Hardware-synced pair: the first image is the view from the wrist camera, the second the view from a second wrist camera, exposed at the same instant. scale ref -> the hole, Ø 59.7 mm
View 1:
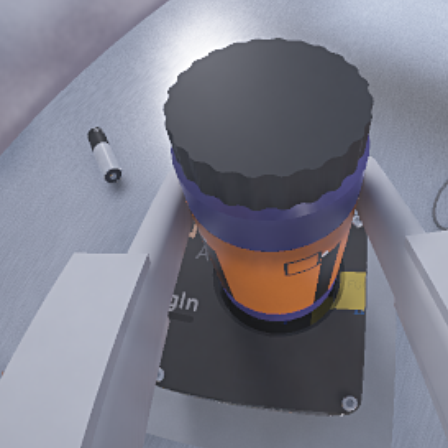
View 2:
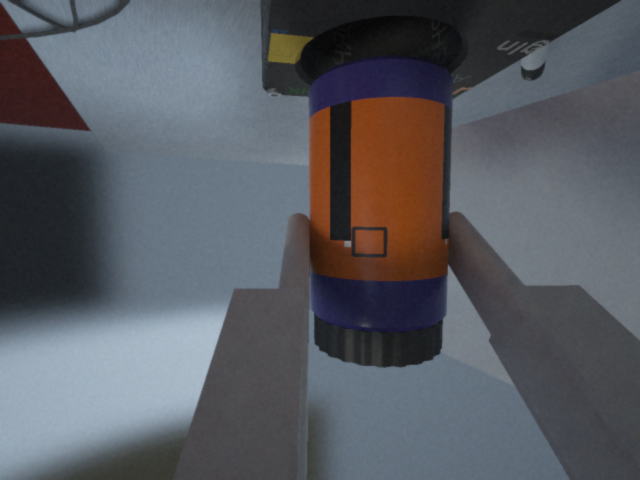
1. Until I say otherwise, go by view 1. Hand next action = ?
It's lined up and straight, so push it straight in.

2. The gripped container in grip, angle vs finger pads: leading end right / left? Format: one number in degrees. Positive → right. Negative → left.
0
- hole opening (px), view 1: (278, 272)
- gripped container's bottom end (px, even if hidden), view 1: (277, 266)
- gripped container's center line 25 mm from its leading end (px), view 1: (276, 241)
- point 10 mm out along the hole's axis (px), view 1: (278, 263)
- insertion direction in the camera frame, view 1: [0.00, 0.65, 0.76]
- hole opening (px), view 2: (377, 66)
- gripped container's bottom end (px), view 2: (378, 86)
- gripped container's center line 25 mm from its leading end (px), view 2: (377, 153)
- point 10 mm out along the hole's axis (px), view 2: (377, 93)
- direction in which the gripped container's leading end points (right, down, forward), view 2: [-0.01, -1.00, -0.08]
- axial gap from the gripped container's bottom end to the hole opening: 8 mm
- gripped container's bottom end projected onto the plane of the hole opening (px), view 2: (378, 65)
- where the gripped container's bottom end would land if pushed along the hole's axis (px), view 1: (278, 272)
